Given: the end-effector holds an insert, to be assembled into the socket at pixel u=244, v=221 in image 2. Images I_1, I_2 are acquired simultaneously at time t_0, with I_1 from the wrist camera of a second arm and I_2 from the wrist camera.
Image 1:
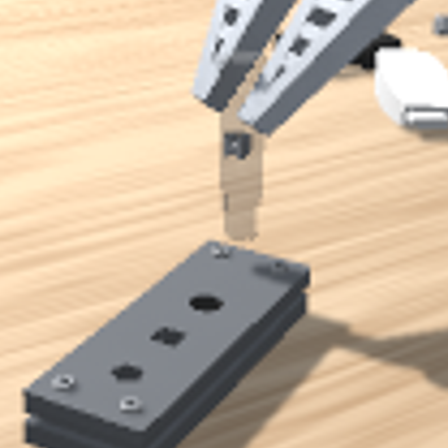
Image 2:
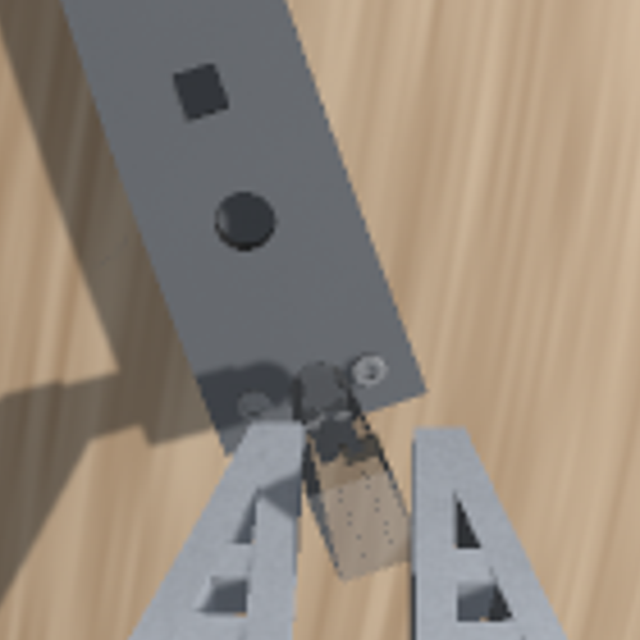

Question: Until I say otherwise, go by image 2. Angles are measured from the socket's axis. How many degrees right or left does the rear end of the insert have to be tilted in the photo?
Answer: 4.3° left.
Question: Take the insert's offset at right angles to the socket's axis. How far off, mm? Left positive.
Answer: -9 mm
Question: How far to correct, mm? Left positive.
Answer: 9 mm
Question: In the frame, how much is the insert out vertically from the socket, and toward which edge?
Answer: 18 mm, toward the bottom edge
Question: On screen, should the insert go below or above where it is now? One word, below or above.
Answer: above
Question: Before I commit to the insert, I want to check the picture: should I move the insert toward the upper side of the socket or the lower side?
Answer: Move it toward the upper side in the picture.
